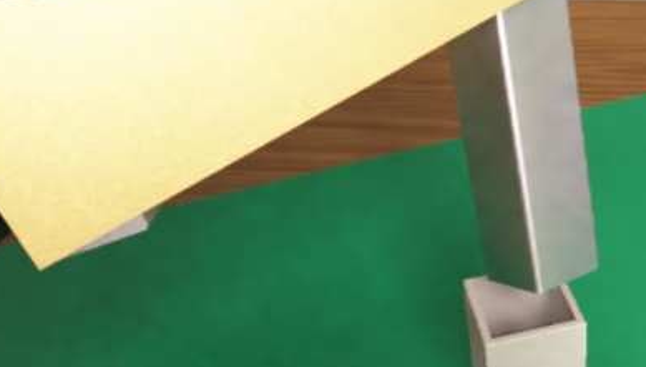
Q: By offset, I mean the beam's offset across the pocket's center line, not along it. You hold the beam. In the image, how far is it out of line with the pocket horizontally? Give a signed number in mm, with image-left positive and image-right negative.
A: -5.1 mm
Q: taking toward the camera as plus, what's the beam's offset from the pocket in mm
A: -1.2 mm
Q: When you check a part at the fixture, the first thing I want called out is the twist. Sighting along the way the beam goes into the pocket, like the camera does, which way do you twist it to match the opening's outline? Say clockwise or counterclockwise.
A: clockwise
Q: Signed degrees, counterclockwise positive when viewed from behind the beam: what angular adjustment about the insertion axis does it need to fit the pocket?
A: -27
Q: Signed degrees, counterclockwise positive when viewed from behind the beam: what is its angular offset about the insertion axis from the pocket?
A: +27
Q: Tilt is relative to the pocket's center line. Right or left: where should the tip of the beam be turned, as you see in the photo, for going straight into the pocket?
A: left
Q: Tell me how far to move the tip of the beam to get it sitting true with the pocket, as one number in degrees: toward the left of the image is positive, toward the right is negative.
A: 6°
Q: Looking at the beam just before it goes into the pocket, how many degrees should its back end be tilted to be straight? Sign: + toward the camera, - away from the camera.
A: +22°
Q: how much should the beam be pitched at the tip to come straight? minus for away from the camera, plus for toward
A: -22°
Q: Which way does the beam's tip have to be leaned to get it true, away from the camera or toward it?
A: Away
